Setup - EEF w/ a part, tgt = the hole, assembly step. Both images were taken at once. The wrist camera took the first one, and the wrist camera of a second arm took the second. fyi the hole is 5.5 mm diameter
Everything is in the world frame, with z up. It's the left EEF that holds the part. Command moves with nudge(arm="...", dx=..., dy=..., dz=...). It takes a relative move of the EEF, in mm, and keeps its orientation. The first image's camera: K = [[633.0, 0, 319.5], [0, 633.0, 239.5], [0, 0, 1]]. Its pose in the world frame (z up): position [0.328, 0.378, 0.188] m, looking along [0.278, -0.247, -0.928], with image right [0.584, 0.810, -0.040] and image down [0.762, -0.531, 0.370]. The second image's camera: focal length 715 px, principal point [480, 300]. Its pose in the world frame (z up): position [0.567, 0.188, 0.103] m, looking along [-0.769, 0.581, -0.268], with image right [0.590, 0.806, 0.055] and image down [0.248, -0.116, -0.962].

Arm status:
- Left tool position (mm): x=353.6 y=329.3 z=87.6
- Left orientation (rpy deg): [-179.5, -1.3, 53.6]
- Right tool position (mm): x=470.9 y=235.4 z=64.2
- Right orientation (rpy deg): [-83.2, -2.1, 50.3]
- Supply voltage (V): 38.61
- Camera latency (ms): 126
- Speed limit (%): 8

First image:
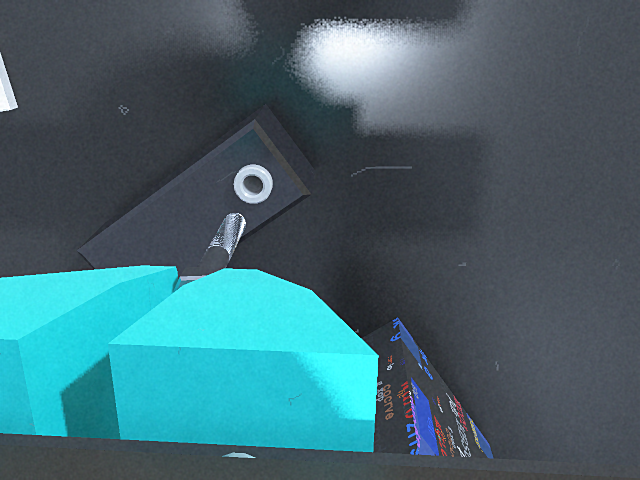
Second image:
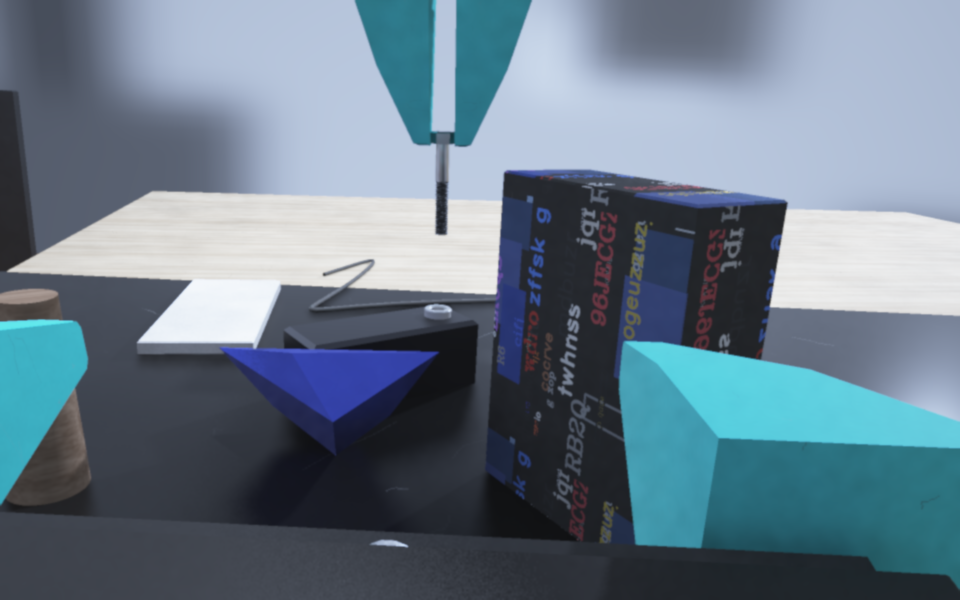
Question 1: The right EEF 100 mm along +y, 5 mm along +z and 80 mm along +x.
nudge(arm="right", dx=80.0, dy=100.0, dz=5.0)
